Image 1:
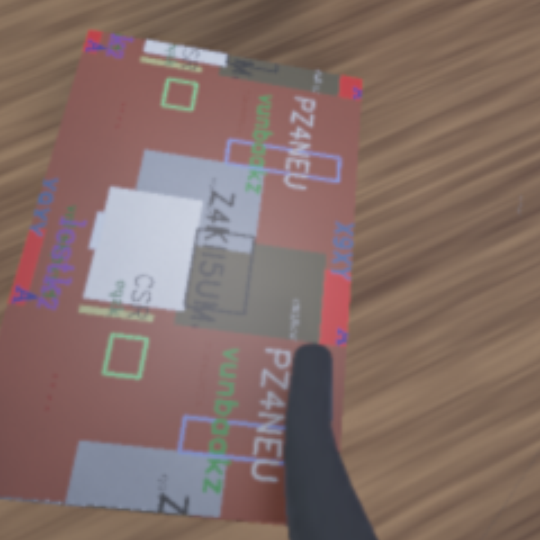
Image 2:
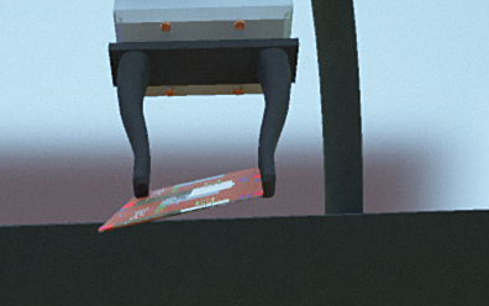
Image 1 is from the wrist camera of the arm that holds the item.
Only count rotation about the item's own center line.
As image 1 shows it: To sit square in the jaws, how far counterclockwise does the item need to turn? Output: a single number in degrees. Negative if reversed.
12
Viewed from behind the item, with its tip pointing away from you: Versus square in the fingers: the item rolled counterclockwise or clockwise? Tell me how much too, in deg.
clockwise, 12°
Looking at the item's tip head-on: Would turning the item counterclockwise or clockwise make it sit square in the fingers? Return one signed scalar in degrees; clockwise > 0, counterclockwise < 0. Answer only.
12
